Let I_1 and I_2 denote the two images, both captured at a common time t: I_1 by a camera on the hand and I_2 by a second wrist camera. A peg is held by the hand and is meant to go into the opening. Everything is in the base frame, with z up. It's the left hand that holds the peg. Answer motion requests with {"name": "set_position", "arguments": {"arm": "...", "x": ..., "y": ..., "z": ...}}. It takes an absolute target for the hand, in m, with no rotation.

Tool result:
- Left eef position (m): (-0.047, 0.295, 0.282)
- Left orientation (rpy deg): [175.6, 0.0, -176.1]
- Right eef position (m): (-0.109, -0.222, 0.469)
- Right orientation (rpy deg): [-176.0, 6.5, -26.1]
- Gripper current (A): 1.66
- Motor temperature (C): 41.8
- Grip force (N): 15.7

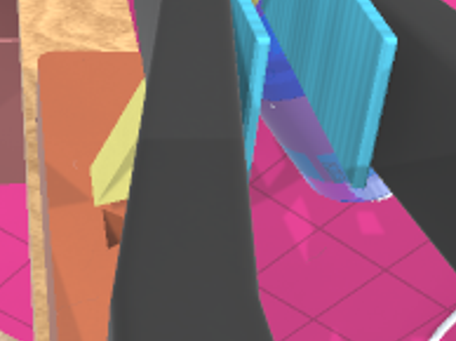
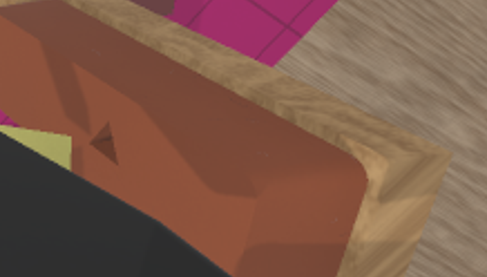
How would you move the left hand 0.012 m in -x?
{"name": "set_position", "arguments": {"arm": "left", "x": -0.059, "y": 0.295, "z": 0.282}}

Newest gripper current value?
1.66 A
